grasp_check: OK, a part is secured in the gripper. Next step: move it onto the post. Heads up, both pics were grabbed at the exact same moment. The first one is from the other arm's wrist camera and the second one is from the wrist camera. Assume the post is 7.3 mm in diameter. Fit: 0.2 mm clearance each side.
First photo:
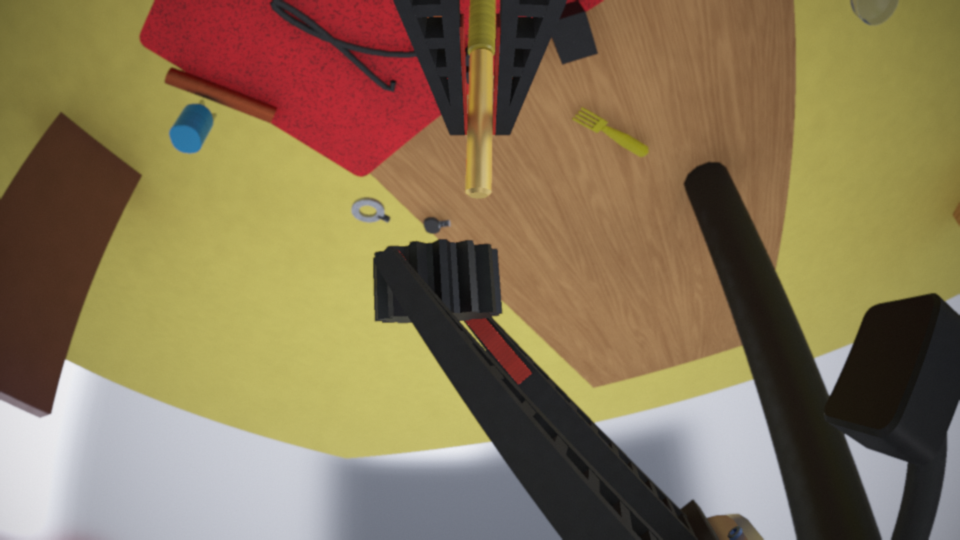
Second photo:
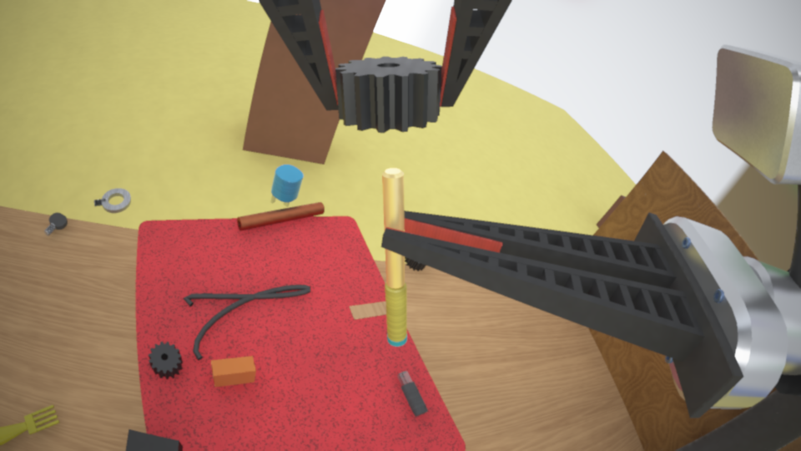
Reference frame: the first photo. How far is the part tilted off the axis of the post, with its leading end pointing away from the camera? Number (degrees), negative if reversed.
+2

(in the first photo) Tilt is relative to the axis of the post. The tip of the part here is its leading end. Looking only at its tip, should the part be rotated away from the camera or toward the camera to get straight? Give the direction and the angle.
Toward the camera, 2°

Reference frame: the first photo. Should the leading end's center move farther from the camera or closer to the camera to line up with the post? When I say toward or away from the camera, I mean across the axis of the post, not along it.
closer

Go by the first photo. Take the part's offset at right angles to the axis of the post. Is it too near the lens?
No

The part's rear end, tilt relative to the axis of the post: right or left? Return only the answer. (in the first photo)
right
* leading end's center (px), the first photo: [435, 255]
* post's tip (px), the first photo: [478, 195]
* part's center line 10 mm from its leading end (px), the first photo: [437, 291]
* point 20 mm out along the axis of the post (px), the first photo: [476, 267]
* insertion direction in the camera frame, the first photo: [0.02, -0.99, 0.15]
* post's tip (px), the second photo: [392, 171]
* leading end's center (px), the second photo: [389, 114]
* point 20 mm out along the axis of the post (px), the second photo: [391, 111]
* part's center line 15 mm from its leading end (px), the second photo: [388, 72]
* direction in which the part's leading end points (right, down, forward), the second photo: [0.00, 0.81, 0.59]
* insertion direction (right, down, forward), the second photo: [0.01, 0.86, 0.52]
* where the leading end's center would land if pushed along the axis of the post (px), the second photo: [390, 158]
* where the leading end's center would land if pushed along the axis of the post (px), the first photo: [437, 199]

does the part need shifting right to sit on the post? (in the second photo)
yes
